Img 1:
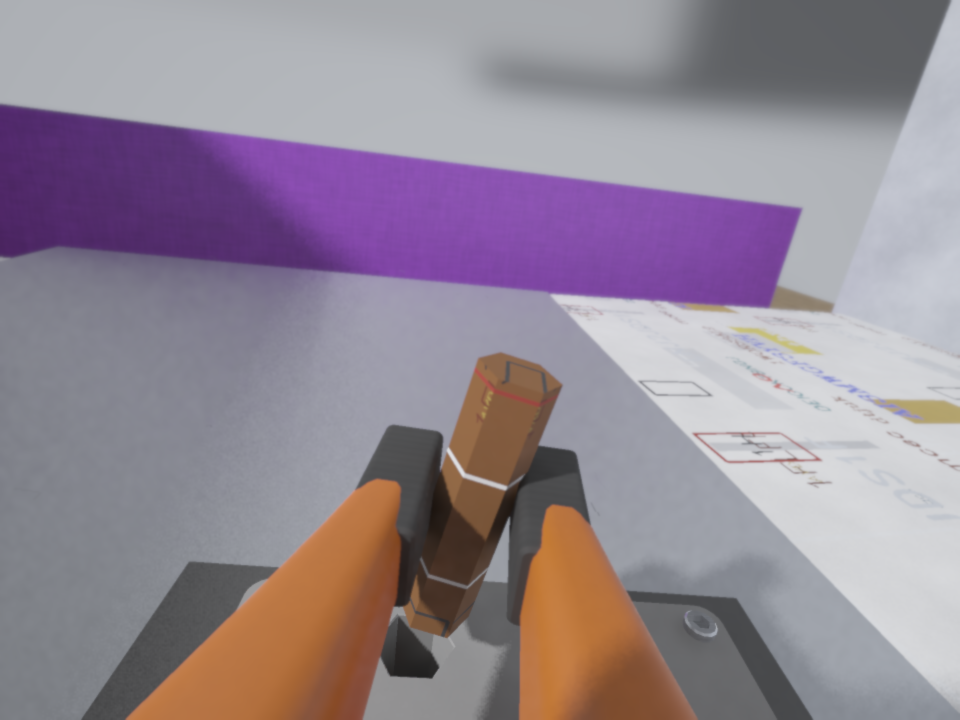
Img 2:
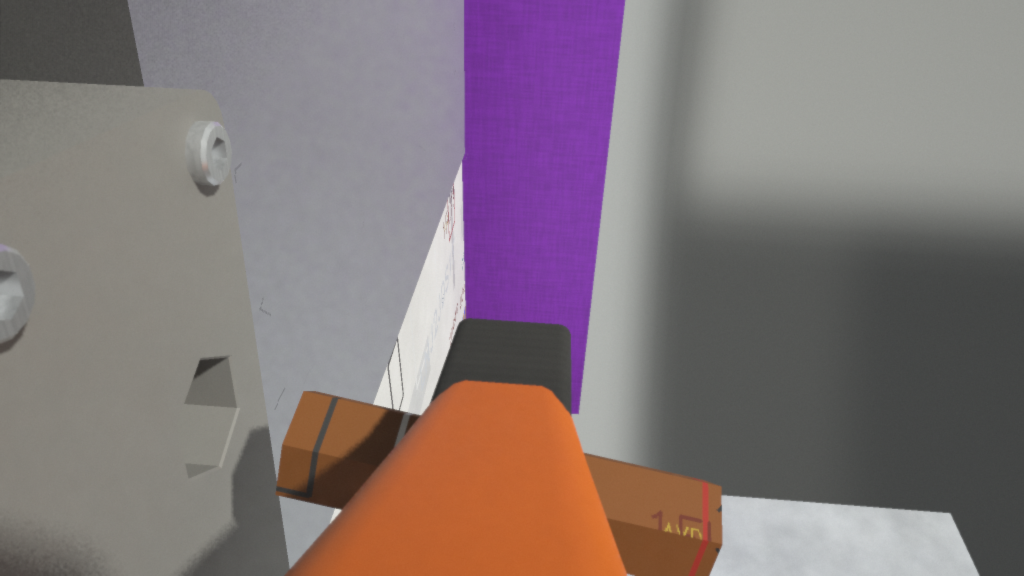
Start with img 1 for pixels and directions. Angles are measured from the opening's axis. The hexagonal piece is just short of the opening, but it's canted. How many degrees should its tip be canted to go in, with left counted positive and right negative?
-11°
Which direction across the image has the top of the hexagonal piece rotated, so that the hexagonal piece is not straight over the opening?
Right
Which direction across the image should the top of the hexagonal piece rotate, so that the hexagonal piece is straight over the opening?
Left
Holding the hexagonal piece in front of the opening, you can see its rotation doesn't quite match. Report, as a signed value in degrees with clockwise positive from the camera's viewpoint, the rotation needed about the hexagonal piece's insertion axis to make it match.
-6 degrees
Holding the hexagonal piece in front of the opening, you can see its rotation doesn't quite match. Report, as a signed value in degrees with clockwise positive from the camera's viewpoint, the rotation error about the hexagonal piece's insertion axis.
+6 degrees
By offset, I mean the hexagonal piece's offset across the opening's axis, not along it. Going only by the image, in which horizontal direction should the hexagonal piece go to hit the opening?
Leftward
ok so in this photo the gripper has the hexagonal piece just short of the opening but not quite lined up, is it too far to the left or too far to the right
too far to the right
